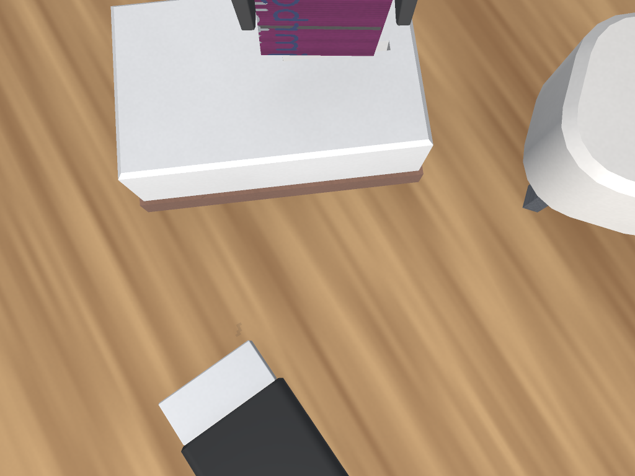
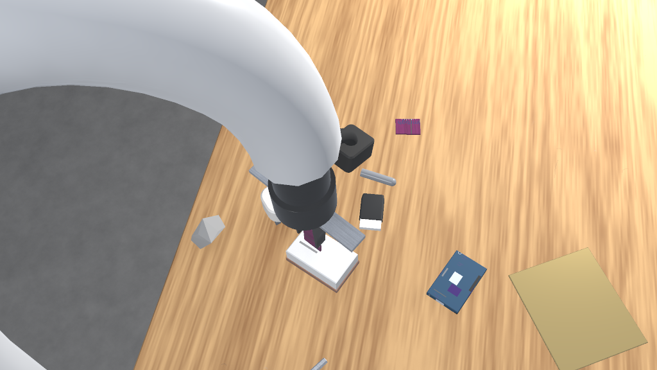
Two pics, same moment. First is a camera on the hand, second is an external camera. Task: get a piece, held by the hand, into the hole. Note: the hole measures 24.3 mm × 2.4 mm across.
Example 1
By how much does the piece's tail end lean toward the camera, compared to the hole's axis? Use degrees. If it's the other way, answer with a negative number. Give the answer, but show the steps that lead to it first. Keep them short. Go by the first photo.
If it were straight, the piece would be seen about 31° from end-on
It's seen about 26° from end-on
Its tail end leans 31 - 26 = 5° toward the camera, so its bottom points away from the camera
=> +5

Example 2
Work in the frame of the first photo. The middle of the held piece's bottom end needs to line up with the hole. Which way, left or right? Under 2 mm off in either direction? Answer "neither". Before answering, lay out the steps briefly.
Bottom at (317,51), hole at (336,50)
Gap along the axis ≈ 5.6 mm
Pushed straight in, it lands at (317,64)
Its miss has a component of 18.3 px left
Scale that way ≈ 4.46 px/mm
Offset = 18.3 / 4.46 = 4.1 mm
=> right

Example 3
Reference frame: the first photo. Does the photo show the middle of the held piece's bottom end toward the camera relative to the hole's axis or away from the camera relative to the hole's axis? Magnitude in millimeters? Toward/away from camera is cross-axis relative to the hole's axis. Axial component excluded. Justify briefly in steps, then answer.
The first photo: bottom at (317,51), hole at (336,50)
The second photo: bottom at (312,245), hole at (308,247)
Let g be the gap along the axis, d the offset away from the first photo's camera, and s the offset to the right in the first photo
s ≈ -4.1 mm
In the first photo it looks -0.3 mm out along the axis: 0.51 g + 0.86 d + 0.03 s = -0.3
In the second photo it looks 1.4 mm out along the axis: 0.44 g - 0.54 d + 0.72 s = 1.4
Solving: g = 5.6 mm, d = -3.5 mm
=> toward, 3.5 mm

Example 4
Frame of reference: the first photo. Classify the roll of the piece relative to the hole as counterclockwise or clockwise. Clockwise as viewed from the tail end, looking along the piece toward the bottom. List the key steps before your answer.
Across its bottom, its midline runs from (261,50) to (373,51)
Matched to the hole, that would run from (261,56) to (372,46)
So it's rolled about 6° clockwise
=> clockwise

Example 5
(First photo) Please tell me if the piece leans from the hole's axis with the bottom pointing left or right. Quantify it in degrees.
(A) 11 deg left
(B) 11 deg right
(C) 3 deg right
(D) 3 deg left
D
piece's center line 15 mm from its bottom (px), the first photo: (321,13)
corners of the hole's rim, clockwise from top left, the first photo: (281,51), (389,40), (390,50), (283,61)
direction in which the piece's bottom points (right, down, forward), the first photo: [-0.05, 0.12, 0.99]
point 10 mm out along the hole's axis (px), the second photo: (307,243)
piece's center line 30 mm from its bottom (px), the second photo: (311,230)
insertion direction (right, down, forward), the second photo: [0.03, 0.52, 0.86]
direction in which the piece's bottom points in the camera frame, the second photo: [0.02, 0.60, 0.80]
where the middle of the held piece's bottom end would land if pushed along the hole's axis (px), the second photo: (313,247)

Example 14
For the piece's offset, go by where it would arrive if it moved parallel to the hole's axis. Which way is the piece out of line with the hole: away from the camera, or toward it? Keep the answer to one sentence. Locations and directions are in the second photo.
It is out of line toward the camera.
